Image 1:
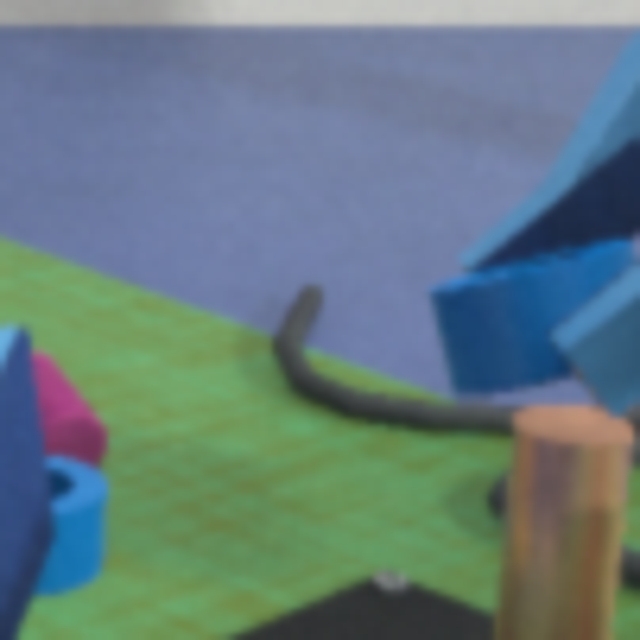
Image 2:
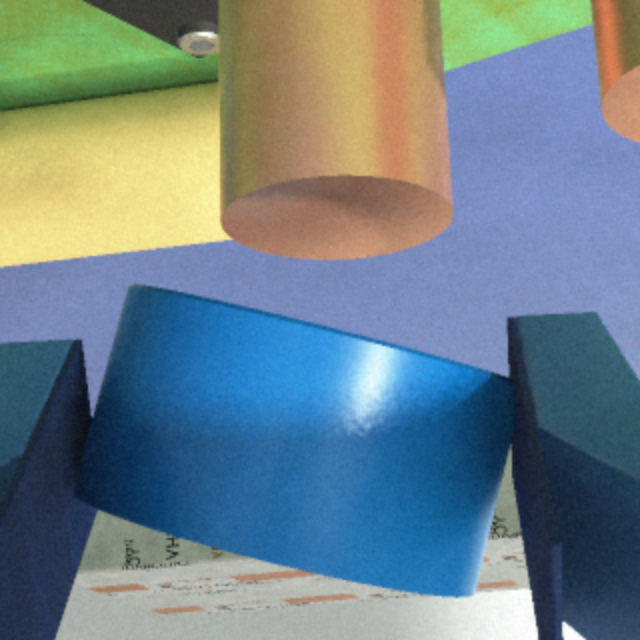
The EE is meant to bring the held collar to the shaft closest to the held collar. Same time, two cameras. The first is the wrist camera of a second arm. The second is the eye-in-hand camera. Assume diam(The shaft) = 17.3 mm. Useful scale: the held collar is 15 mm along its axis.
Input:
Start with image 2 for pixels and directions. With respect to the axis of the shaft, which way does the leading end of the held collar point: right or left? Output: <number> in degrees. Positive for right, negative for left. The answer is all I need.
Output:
+16

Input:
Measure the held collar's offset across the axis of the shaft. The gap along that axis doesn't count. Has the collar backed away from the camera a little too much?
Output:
Yes

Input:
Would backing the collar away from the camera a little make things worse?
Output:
Yes

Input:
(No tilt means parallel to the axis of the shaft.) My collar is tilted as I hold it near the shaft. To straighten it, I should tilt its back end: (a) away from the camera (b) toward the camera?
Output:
b

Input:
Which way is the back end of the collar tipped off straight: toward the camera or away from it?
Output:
The back end is tipped away from the camera.

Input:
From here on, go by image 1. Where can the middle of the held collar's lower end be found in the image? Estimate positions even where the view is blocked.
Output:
[555, 370]

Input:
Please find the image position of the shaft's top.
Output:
[573, 424]

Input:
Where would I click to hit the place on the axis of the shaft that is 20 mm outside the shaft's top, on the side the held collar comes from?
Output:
[587, 290]

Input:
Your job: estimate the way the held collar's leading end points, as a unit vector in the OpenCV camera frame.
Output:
[0.23, 0.97, 0.00]

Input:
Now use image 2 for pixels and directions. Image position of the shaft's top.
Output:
[337, 220]

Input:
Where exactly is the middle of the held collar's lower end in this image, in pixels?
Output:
[327, 334]

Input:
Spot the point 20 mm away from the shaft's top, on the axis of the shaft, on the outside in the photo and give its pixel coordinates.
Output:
[347, 488]

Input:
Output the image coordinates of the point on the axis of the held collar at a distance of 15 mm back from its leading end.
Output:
[276, 534]

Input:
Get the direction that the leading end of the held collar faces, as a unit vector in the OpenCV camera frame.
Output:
[0.24, -0.96, 0.12]

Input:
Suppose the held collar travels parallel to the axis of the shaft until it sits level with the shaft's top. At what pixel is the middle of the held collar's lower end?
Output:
[323, 236]

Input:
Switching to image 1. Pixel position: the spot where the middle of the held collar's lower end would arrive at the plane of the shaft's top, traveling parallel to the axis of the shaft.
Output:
[550, 422]
